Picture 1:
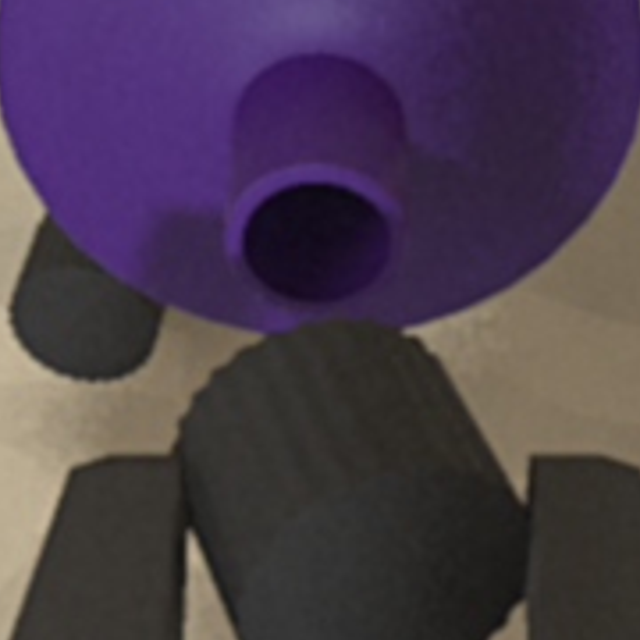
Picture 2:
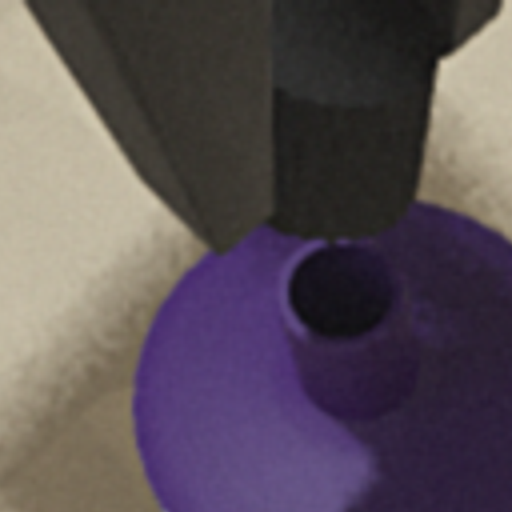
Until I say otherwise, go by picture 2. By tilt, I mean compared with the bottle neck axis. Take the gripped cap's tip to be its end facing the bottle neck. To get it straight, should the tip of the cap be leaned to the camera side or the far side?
Lean it 10.8° to the far side.

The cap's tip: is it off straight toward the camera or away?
Toward, by 10.8°.

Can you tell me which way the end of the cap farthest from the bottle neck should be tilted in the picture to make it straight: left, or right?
Left
